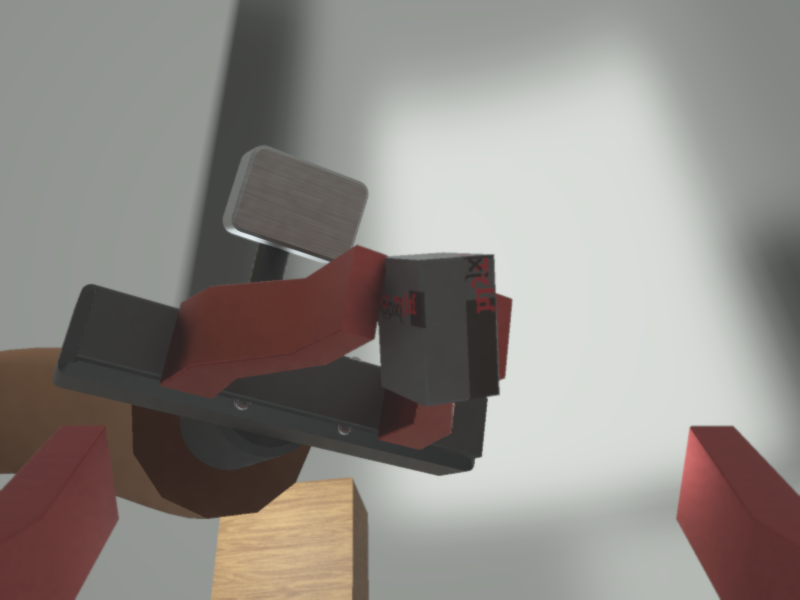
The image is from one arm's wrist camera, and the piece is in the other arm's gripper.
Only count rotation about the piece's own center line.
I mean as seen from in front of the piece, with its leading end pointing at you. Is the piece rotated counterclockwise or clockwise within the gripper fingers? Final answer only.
Counterclockwise
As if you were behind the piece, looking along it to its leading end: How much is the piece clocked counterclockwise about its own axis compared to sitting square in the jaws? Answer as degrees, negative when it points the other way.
-22
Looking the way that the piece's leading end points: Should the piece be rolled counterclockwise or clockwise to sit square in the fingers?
Counterclockwise
